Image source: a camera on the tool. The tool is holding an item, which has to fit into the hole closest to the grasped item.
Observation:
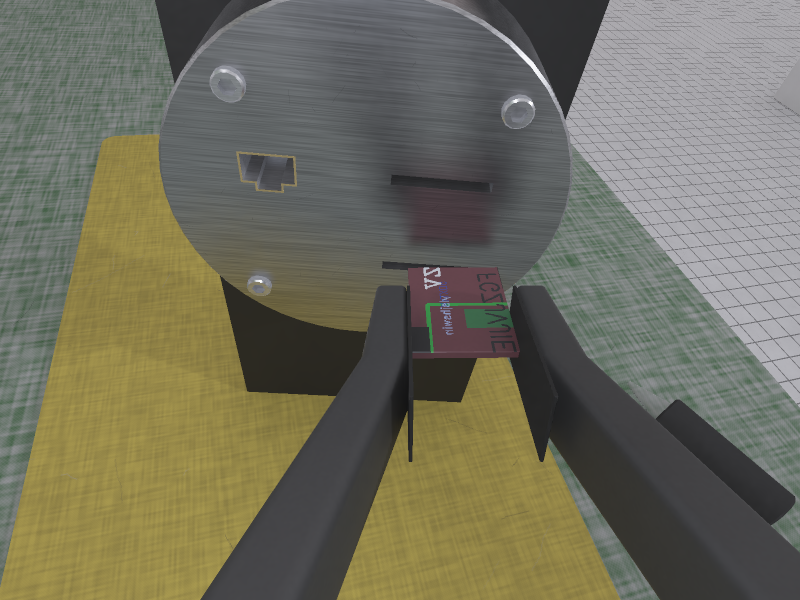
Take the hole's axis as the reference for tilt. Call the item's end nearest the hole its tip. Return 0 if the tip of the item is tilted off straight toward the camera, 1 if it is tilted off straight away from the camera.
1
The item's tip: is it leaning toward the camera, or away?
away
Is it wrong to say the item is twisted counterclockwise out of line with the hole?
No
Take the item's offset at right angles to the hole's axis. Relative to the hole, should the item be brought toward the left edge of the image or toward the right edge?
It should be brought toward the left edge.
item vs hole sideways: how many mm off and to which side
7.3 mm, right
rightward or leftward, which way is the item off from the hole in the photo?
rightward
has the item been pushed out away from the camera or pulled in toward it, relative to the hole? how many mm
pulled in toward the camera, 3.6 mm
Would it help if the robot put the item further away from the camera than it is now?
Yes
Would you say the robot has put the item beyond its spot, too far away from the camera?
No
